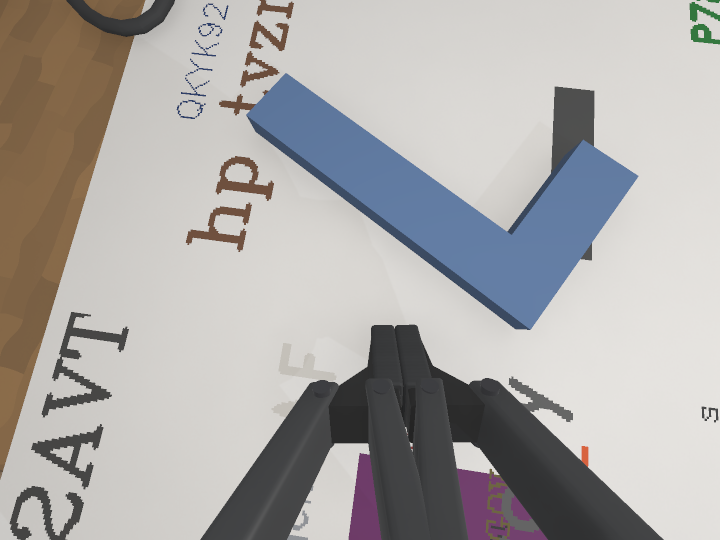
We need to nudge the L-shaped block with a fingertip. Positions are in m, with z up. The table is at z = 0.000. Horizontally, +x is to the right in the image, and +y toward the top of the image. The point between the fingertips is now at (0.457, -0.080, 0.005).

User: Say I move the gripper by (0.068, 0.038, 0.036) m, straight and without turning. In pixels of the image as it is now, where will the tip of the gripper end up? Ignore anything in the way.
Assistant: (676, 197)

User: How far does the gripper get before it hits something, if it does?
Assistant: All the way
